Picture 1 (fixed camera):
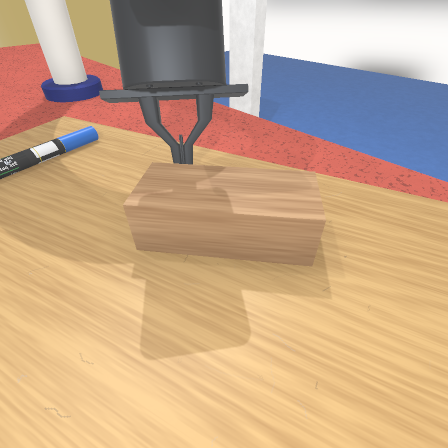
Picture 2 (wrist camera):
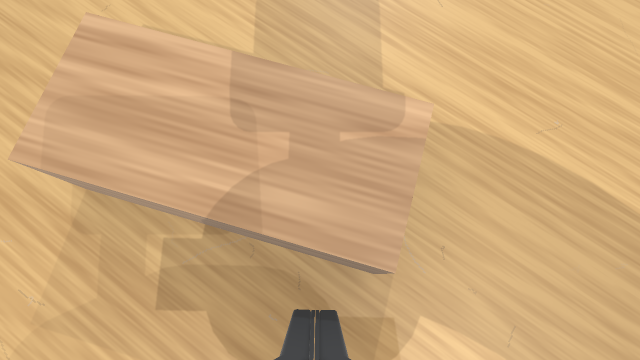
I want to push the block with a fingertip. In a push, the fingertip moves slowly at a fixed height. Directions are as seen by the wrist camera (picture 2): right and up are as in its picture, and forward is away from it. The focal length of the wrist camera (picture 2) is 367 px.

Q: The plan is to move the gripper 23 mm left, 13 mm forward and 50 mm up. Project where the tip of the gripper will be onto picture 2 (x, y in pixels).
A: [249, 173]

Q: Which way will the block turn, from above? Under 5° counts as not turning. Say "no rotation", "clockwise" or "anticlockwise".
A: anticlockwise

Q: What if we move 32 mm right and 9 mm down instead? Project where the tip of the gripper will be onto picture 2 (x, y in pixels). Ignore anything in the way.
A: [418, 359]

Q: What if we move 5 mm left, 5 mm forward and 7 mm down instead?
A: [299, 347]
